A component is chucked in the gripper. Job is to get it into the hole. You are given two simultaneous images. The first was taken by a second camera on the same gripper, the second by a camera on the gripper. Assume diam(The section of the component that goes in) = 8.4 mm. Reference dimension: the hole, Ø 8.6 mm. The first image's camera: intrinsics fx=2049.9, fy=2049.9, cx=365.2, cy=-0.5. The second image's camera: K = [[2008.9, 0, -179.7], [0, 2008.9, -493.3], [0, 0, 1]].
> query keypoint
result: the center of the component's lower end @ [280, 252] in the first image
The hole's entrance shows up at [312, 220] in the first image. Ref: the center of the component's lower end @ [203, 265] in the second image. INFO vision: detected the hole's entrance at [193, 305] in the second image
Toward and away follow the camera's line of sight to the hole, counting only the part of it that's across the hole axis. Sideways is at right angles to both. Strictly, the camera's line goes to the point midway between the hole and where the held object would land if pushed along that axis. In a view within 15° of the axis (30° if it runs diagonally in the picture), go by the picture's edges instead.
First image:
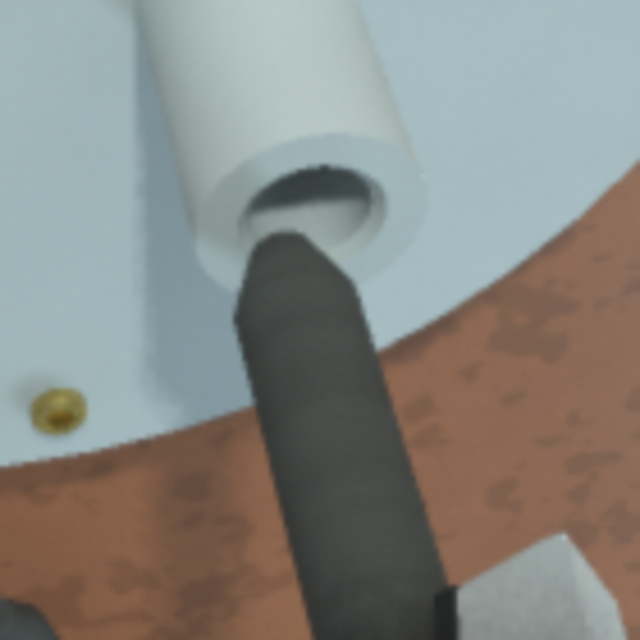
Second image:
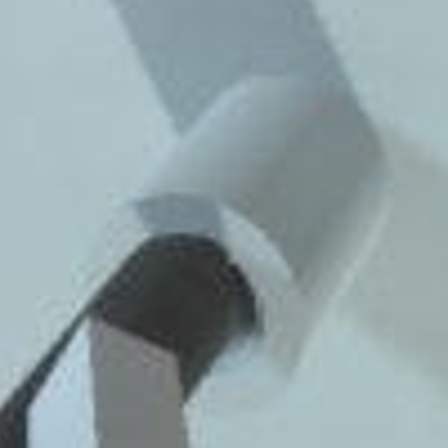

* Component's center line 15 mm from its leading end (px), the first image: [330, 429]
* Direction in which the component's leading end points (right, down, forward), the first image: [-0.23, -0.64, 0.73]
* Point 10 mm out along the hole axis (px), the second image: [145, 370]
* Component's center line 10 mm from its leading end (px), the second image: [156, 326]
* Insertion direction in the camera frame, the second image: [0.48, -0.08, 0.87]
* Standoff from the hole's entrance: 0 mm
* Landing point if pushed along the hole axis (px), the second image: [204, 264]
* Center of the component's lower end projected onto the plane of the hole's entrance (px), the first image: [280, 251]
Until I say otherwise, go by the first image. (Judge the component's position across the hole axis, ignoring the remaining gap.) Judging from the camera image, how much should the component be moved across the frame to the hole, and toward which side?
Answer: 3 mm toward the right
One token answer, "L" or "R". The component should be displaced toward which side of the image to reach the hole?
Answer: R
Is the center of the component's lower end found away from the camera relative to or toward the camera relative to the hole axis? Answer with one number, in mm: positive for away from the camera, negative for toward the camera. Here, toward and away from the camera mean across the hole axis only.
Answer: 2
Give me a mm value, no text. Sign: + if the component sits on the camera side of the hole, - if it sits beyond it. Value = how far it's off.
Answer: -2
